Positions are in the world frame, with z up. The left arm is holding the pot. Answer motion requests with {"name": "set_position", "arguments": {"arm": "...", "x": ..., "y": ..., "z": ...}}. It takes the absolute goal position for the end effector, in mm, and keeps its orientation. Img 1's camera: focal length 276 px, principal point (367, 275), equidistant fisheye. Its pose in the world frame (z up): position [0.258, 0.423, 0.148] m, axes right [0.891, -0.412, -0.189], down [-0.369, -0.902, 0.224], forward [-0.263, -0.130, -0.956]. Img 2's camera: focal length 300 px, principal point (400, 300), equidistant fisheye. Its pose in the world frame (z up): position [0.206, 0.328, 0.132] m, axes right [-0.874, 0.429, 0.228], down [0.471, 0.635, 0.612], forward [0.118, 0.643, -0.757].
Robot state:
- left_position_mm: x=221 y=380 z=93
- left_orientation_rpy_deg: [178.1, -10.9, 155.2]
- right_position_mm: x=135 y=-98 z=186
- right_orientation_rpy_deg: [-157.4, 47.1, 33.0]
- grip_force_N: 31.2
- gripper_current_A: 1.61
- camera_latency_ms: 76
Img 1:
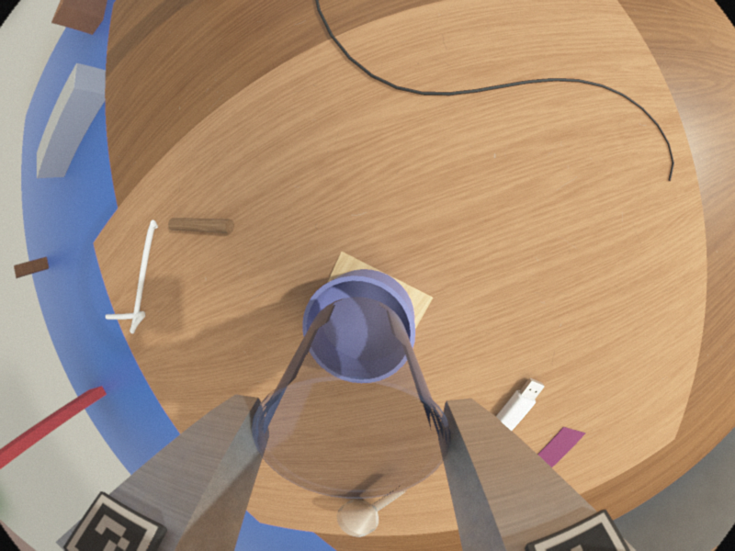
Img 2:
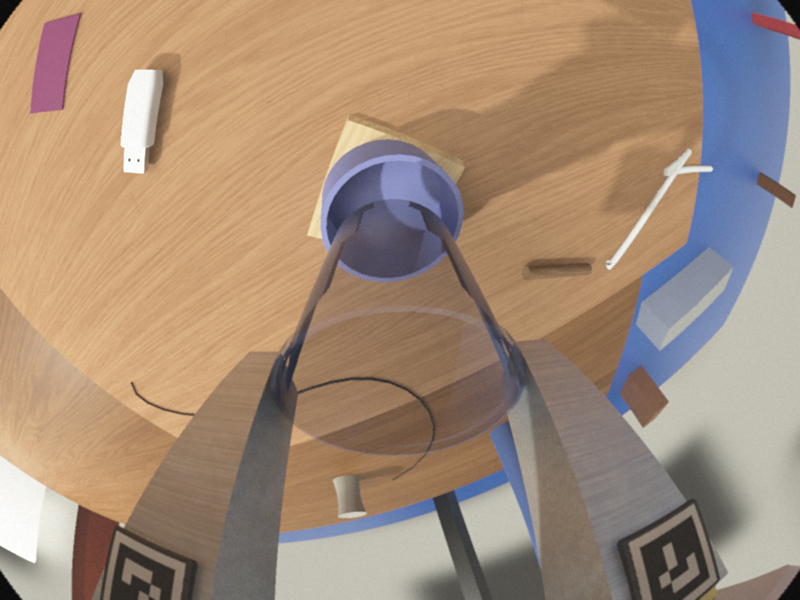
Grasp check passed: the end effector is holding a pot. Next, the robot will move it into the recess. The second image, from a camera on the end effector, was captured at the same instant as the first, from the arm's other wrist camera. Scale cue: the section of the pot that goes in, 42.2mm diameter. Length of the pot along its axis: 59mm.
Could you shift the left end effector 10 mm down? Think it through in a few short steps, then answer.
Now at x=221 y=380 z=93
Move by x=0 y=0 z=-10
x: 221 + 0 = 221
y: 380 + 0 = 380
z: 93 - 10 = 83
Final answer: {"name": "set_position", "arguments": {"arm": "left", "x": 221, "y": 380, "z": 83}}

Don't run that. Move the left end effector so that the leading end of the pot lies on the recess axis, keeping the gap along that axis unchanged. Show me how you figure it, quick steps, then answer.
Now at x=221 y=380 z=93
Move by x=-4 y=-1 z=0
x: 221 - 4 = 217
y: 380 - 1 = 379
z: 93 + 0 = 93
Final answer: {"name": "set_position", "arguments": {"arm": "left", "x": 217, "y": 379, "z": 93}}
